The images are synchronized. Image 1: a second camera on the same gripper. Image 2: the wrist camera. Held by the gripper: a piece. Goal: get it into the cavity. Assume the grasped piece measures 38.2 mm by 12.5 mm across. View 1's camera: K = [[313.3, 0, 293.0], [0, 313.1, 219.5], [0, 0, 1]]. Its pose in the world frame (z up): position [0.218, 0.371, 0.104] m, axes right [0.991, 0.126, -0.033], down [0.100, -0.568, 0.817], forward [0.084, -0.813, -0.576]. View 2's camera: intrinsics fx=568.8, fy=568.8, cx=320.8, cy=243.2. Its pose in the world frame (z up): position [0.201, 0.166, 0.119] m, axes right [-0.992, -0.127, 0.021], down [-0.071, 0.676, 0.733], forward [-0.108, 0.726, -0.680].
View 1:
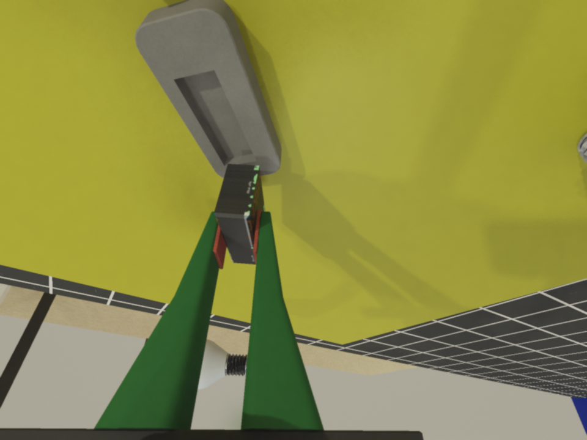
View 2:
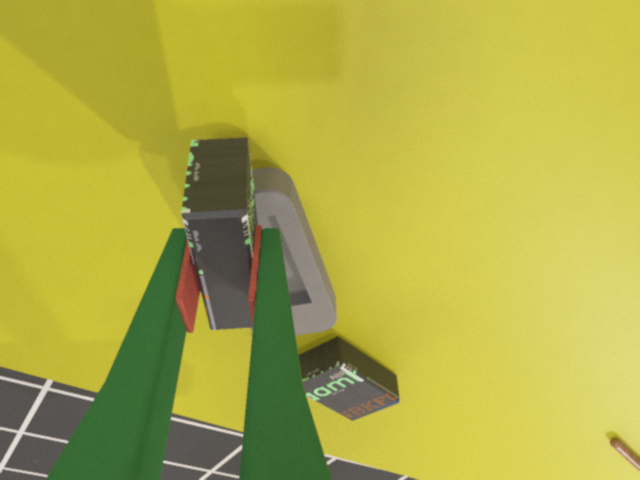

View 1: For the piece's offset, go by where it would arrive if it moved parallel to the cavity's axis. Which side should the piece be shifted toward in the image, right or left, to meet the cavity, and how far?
Left, 16.6 mm

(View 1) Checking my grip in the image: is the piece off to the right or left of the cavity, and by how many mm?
Right, 16.6 mm

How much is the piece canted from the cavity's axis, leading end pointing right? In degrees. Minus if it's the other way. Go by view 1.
3

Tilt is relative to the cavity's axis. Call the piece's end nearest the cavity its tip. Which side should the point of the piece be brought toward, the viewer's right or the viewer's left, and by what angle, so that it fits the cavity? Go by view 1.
The viewer's left, 3°

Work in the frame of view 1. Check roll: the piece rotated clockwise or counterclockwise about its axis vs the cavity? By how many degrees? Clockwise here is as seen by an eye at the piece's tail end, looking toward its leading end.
Clockwise, 14°

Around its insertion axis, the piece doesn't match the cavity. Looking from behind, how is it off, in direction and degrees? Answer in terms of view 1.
Clockwise by 14°

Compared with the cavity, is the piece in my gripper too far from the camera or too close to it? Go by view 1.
It's too far from the camera.

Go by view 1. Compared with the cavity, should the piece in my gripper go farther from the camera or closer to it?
It should go closer to the camera.
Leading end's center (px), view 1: [249, 193]
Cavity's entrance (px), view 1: [220, 125]
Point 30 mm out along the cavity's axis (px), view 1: [204, 186]
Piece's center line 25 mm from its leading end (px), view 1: [239, 242]
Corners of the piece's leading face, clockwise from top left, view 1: [231, 163], [257, 165], [264, 217], [243, 216]
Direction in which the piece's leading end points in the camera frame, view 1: [0.09, -0.82, 0.56]
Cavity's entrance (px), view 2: [271, 267]
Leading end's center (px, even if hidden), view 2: [230, 200]
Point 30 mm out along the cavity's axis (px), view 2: [267, 355]
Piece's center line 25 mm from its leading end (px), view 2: [226, 277]
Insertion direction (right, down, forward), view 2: [-0.02, -0.73, 0.68]
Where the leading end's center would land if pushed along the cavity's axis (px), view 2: [232, 185]
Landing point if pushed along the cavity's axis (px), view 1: [251, 184]

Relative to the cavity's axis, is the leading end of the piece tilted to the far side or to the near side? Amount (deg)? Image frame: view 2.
Far side, 2°

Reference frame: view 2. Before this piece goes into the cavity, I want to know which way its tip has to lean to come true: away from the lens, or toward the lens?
Toward the lens

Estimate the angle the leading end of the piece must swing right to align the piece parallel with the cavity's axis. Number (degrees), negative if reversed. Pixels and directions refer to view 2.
3

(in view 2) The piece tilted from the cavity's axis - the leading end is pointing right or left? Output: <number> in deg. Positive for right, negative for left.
-3
